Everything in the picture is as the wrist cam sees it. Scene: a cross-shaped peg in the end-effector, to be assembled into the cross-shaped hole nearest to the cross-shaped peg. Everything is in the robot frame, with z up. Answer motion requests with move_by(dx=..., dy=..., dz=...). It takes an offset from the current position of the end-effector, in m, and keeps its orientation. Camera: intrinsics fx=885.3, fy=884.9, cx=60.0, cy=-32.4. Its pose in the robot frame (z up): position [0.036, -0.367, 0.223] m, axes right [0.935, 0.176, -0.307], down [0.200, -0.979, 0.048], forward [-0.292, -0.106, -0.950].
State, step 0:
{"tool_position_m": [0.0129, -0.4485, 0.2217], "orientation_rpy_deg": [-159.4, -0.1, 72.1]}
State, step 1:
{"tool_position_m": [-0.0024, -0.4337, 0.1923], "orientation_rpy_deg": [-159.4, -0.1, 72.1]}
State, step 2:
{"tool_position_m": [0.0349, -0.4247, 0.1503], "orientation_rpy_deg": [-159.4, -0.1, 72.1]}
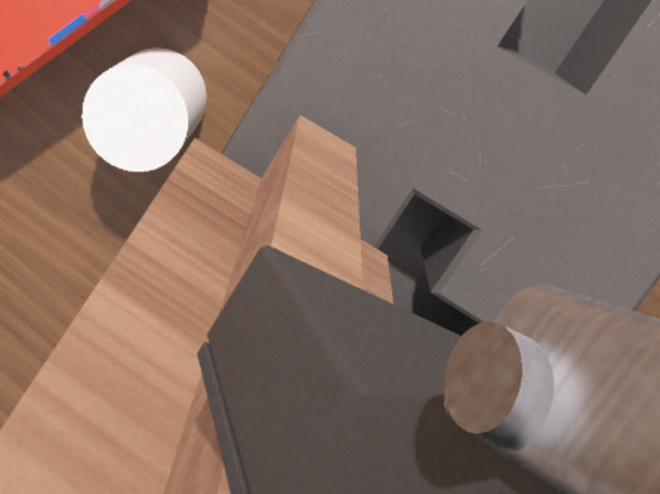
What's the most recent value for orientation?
[-159.4, -0.1, 72.1]
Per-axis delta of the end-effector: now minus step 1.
[0.0373, 0.0090, -0.0420]
